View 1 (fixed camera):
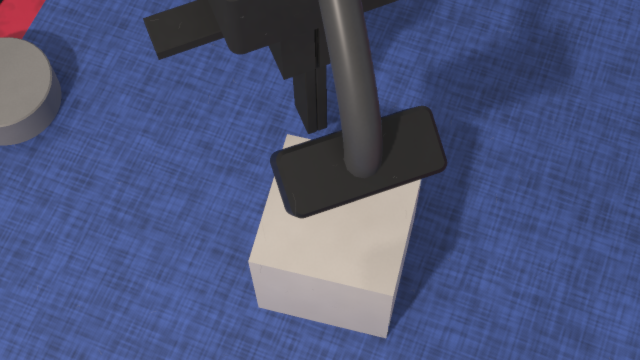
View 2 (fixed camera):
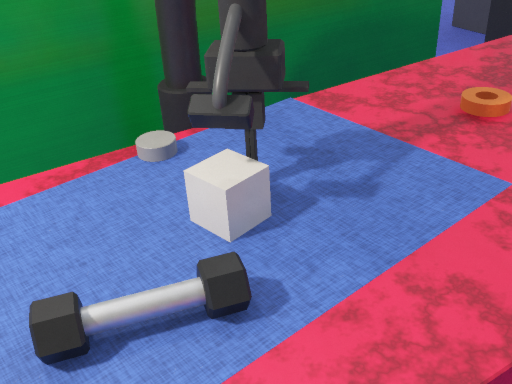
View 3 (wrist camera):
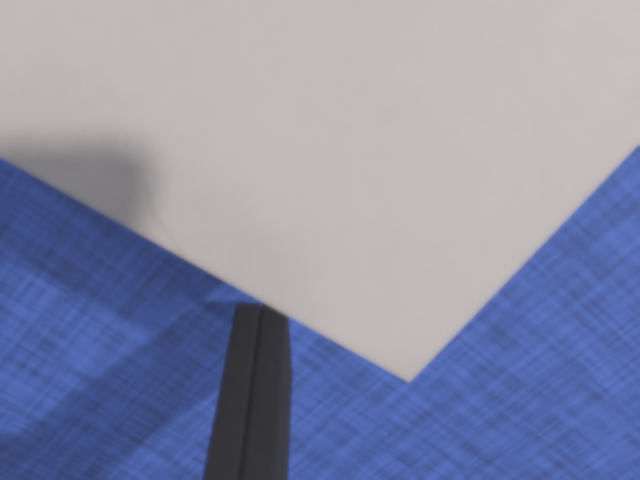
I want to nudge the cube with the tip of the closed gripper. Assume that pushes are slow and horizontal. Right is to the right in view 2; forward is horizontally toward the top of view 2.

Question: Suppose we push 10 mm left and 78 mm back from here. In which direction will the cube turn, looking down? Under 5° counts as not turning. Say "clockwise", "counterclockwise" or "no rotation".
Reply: clockwise
